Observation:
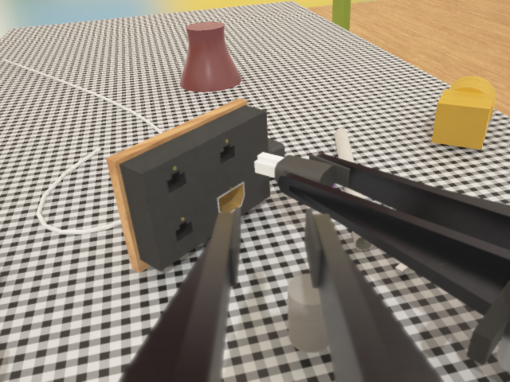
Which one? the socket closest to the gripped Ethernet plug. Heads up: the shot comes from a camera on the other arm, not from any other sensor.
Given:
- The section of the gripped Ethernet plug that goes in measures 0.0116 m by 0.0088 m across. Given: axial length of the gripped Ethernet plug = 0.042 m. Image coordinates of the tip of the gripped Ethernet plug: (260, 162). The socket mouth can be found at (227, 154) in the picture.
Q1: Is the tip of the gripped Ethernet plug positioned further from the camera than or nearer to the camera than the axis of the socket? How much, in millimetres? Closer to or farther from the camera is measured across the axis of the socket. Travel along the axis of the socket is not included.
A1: 1.3 mm further

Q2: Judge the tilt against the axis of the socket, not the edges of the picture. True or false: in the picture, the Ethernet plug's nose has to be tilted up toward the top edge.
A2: True

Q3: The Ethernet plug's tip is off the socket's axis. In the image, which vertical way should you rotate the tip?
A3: Up

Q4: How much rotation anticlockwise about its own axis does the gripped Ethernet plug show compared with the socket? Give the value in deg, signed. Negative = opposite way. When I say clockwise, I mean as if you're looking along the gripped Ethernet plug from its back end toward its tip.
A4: 1

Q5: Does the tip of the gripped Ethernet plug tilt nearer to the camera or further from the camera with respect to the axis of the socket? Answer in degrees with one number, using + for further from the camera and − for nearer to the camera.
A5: -2

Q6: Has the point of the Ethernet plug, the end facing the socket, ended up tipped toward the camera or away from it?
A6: Toward the camera

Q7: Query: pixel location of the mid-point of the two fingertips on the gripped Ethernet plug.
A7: (297, 170)

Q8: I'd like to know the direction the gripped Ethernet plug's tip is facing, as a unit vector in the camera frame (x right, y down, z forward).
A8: [-0.80, -0.24, 0.54]

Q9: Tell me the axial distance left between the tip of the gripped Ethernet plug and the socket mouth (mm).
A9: 23.2

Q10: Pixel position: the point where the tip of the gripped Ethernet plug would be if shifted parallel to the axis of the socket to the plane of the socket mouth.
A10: (229, 152)
